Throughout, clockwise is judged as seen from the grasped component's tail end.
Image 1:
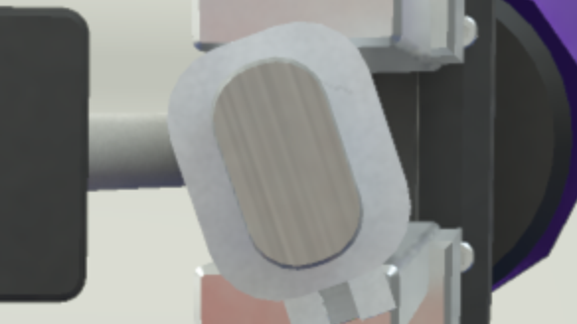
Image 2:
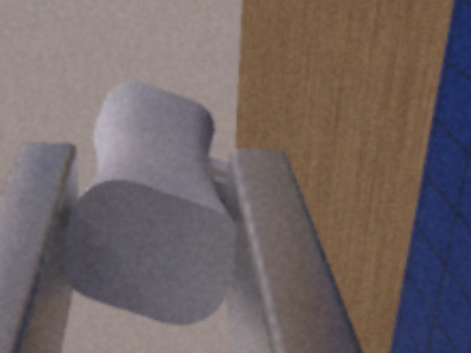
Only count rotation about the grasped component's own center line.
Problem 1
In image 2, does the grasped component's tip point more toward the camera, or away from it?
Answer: Away
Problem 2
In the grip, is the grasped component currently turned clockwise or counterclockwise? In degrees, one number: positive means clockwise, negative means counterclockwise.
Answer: 19
